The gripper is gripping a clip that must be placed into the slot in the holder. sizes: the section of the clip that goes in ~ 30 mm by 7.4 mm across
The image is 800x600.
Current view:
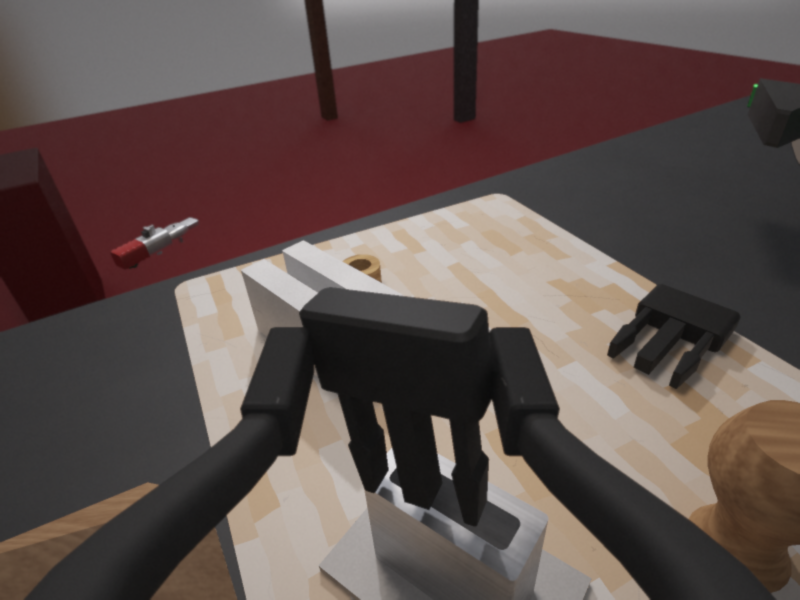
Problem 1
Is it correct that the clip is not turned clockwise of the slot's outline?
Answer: Yes
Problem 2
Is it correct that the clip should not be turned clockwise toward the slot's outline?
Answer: No
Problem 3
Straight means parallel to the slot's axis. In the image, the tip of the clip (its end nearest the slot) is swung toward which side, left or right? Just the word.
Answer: right
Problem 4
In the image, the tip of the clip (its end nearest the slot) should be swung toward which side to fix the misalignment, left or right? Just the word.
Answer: left
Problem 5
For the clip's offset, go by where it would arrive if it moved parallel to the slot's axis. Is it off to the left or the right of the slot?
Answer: left
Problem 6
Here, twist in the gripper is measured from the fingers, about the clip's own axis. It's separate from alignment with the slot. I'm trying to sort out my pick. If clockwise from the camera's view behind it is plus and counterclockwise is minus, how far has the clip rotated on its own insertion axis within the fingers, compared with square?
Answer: 27°
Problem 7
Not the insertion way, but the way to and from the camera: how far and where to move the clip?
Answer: 2 mm farther from the camera
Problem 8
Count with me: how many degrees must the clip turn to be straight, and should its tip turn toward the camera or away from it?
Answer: 5 degrees, away from the camera.
